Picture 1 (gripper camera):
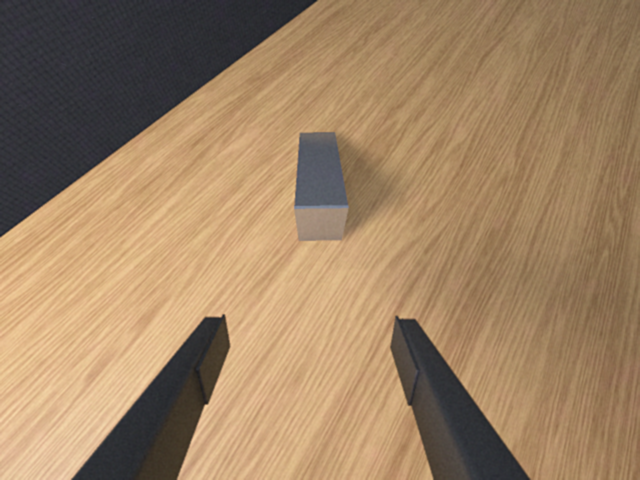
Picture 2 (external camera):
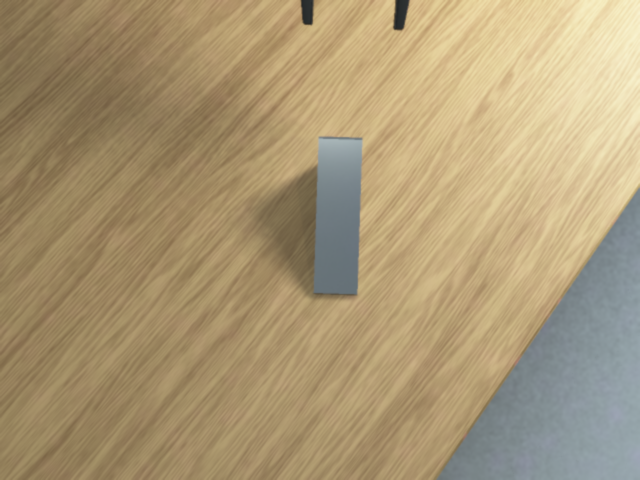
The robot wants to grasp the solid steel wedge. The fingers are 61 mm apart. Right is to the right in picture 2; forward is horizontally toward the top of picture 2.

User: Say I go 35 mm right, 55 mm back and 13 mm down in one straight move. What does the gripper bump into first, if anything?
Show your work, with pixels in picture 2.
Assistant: Path of the gripper's tip: [352, 27] to [400, 99]
Height above the table: 81 mm to 69 mm
Nothing is in the way.
Answer: Nothing
